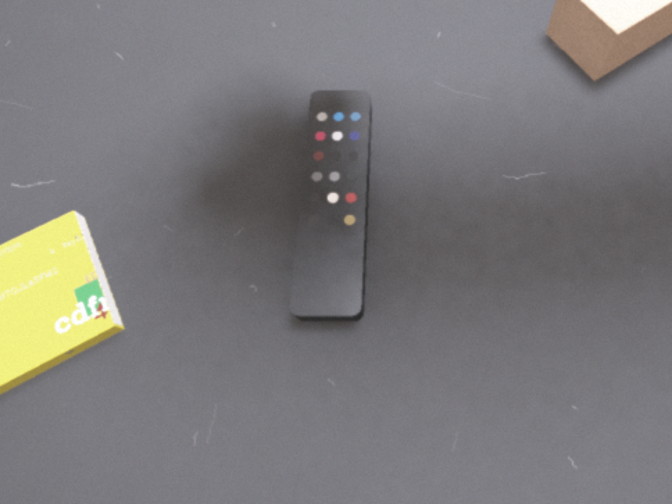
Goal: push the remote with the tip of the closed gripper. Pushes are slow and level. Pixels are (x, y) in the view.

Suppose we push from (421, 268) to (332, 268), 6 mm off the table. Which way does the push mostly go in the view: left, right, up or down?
left

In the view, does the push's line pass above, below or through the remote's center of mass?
Below it

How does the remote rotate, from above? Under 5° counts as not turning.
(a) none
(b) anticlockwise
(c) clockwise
c
